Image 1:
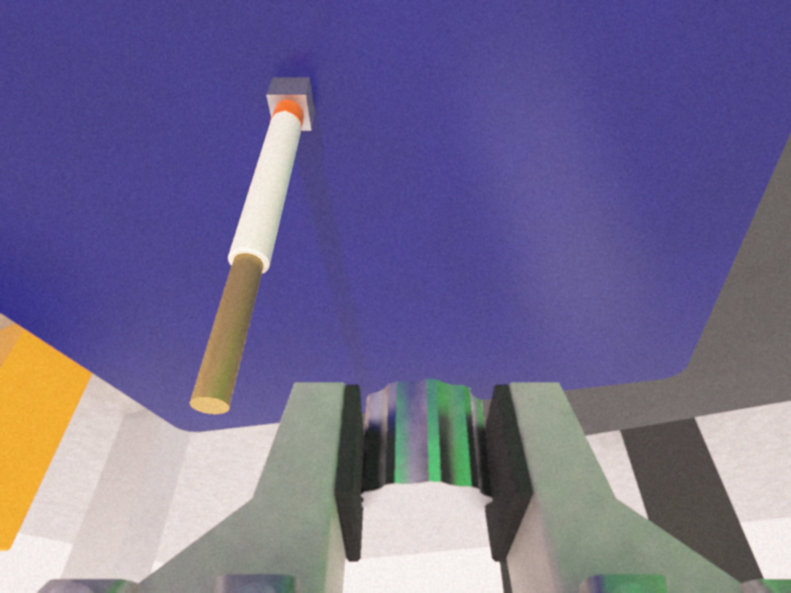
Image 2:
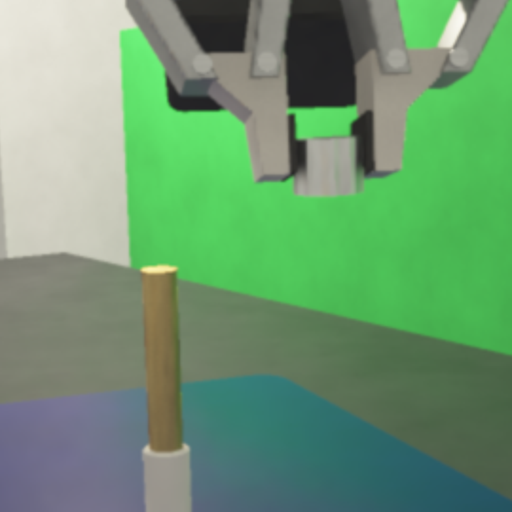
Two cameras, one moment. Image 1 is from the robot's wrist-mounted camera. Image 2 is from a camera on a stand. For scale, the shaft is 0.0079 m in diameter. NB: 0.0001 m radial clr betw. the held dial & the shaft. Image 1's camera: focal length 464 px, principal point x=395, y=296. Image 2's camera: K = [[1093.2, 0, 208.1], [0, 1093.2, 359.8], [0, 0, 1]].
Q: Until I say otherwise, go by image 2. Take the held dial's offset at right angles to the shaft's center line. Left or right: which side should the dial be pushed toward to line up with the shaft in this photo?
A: left
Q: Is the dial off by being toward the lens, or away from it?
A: Away from the lens, 32 mm.
